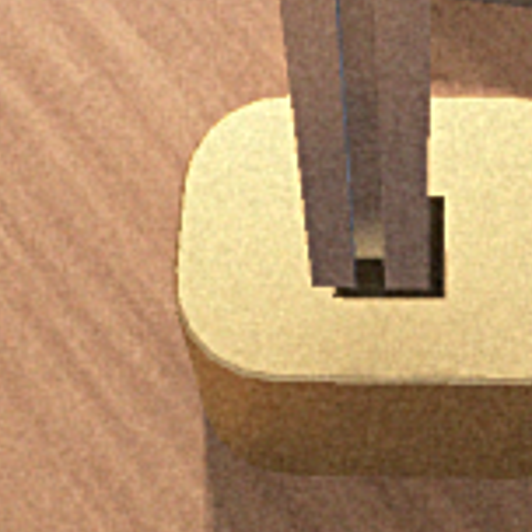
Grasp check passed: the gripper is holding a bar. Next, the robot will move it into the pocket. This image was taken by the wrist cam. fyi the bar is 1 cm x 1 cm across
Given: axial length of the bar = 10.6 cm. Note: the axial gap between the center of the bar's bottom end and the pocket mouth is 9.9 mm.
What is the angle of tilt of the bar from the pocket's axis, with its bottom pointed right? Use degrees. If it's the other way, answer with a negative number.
0
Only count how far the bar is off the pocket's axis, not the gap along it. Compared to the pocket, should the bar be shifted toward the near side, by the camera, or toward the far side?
Toward the far side, 3 mm.
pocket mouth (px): (389, 246)
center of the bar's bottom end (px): (370, 234)
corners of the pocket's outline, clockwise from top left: (336, 195), (444, 196), (446, 299), (333, 298)
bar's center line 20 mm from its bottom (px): (365, 121)
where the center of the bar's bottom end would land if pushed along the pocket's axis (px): (373, 281)
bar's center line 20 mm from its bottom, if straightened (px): (364, 121)
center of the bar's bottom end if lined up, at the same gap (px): (388, 197)
